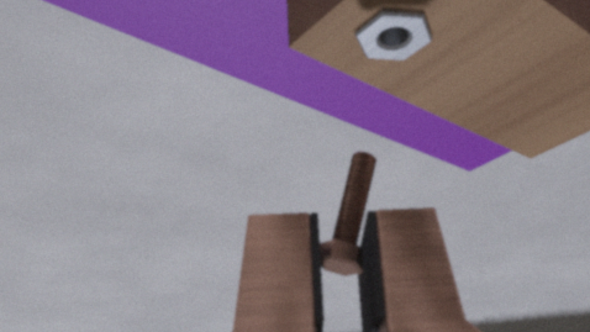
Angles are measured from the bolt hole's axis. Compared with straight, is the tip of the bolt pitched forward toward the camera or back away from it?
The tip is pitched back away from the camera.

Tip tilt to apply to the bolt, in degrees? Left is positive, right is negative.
+15.9°

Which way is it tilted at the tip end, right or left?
right

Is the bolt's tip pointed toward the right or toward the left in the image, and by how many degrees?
Toward the right, 15.9°

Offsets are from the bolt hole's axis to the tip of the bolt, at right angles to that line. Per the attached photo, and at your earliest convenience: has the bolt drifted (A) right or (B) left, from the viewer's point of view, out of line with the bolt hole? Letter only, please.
B

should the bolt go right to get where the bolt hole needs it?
yes

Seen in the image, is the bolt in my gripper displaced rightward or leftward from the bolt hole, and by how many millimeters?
Leftward, 7 mm

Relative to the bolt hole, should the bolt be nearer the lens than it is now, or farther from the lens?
Nearer
